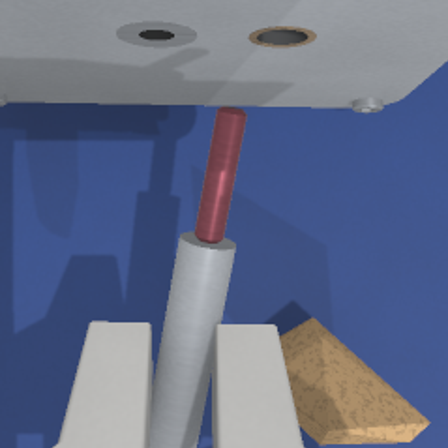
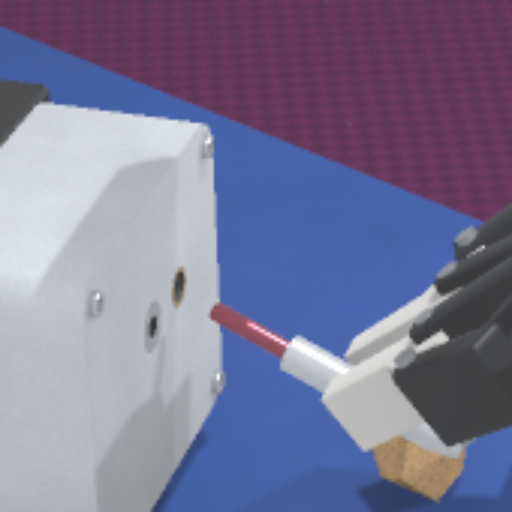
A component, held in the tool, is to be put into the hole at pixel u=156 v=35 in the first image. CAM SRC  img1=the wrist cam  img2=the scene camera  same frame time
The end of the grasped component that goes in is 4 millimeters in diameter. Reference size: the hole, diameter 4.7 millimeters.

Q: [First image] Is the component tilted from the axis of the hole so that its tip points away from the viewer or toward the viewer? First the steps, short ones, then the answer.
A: If it were straight, the component would be seen about 77° from end-on
It's seen about 95° from end-on
Its tail end leans 95 - 77 = 18° away from the viewer, so its tip points toward the viewer
Final answer: toward
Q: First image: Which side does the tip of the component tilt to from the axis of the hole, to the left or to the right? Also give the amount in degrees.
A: right, 9°
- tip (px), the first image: (232, 107)
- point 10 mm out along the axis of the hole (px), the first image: (154, 111)
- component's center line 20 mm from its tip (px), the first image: (205, 254)
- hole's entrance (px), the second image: (152, 326)
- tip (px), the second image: (213, 309)
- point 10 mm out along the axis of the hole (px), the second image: (200, 333)
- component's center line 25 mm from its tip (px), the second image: (319, 368)
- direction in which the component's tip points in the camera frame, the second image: [-0.87, -0.49, 0.09]
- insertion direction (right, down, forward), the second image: [-0.97, -0.16, 0.17]
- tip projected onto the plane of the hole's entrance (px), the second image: (169, 303)
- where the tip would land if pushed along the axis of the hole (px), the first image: (233, 37)
